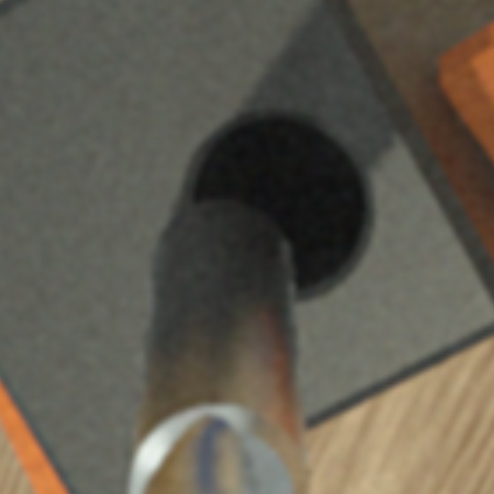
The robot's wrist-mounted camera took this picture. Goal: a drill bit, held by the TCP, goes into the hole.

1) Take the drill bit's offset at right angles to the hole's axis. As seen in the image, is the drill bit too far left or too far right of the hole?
Too far left

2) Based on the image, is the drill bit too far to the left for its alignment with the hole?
Yes

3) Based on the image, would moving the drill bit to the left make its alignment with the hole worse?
Yes

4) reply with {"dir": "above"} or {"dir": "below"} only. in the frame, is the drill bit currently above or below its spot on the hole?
{"dir": "below"}

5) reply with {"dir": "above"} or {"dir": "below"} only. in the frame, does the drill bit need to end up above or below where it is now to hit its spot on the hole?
{"dir": "above"}

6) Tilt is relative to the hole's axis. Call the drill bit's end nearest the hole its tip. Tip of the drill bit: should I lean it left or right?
Right.

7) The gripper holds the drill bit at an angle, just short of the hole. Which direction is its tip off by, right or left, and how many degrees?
Left, 12 degrees
